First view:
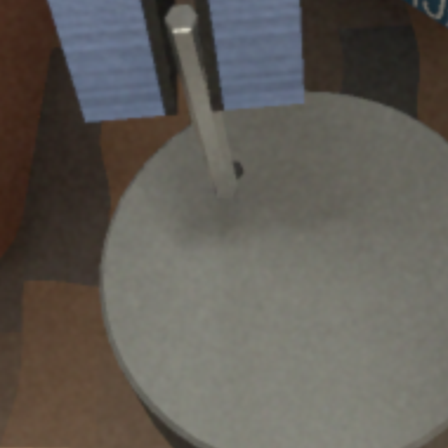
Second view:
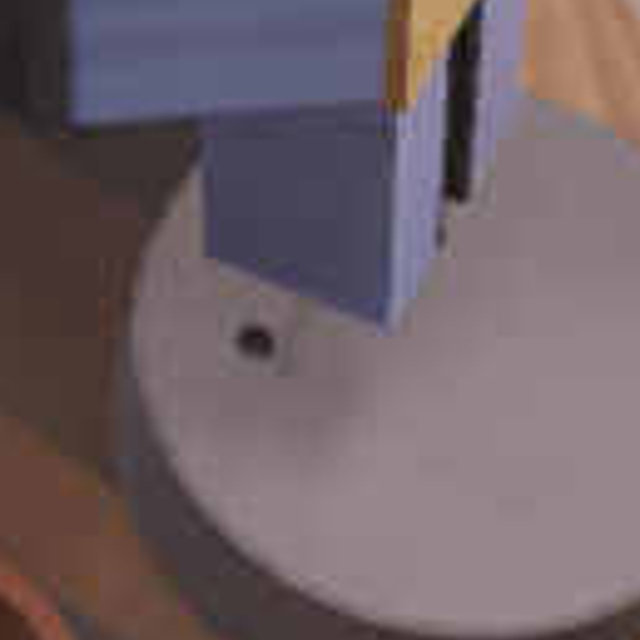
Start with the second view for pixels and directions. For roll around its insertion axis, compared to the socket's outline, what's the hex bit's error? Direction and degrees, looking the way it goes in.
Counterclockwise 11.4°
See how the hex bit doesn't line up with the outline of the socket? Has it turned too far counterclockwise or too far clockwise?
counterclockwise
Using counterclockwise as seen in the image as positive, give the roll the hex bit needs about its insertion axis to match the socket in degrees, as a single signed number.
-11.4
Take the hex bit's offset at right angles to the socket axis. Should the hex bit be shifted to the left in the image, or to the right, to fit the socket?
It should be shifted to the left.
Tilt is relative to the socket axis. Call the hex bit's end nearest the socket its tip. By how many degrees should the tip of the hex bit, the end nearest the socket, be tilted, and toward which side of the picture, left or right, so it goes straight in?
4.7° to the right
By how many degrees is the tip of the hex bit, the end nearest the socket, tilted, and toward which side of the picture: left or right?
4.7° to the left
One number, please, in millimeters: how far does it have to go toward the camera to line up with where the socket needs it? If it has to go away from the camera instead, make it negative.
-2 mm
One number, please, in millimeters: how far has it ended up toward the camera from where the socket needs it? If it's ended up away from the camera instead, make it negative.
+2 mm
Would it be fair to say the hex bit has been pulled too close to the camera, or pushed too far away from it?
pulled
